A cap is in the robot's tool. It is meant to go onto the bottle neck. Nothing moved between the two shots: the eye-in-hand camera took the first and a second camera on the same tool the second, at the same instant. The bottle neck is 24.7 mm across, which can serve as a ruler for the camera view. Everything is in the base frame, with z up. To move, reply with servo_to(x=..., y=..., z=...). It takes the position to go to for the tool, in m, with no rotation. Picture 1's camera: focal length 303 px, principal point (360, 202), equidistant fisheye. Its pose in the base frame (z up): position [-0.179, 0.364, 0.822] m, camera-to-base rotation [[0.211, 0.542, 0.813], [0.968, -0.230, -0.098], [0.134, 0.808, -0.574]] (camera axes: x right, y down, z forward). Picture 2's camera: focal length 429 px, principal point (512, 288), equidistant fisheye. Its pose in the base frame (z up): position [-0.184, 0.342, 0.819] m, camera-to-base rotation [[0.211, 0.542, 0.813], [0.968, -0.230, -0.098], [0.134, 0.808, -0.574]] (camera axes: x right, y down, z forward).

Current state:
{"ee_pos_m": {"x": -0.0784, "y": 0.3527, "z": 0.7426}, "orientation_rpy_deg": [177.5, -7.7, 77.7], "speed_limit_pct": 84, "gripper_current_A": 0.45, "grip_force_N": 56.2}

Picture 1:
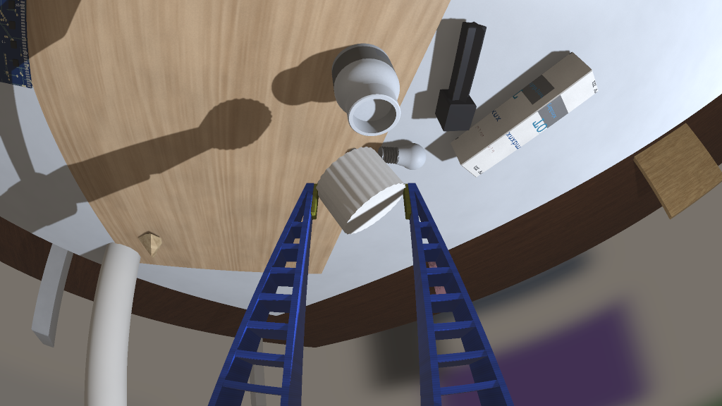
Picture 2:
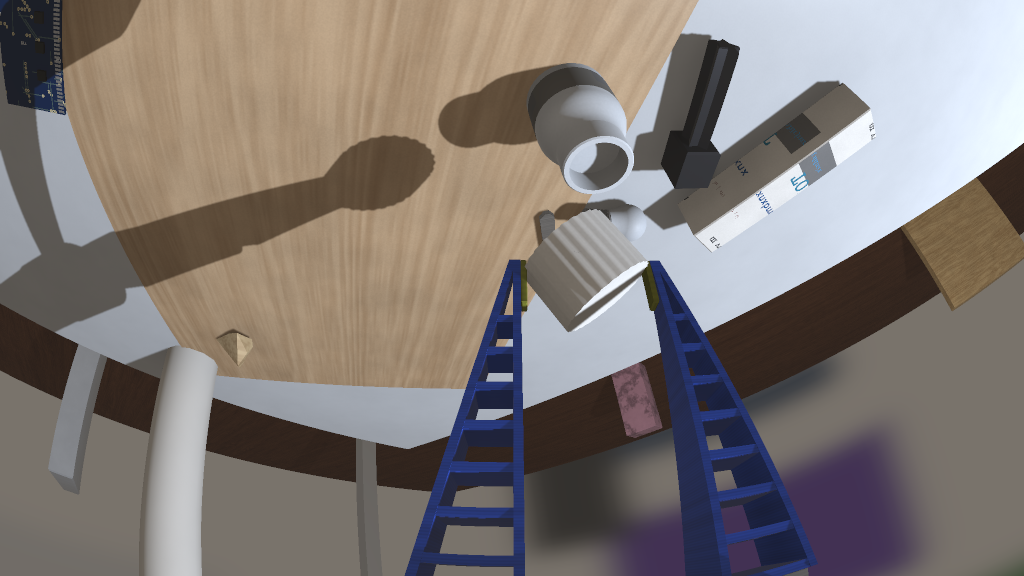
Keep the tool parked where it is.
servo_to(x=-0.0784, y=0.3527, z=0.7426)
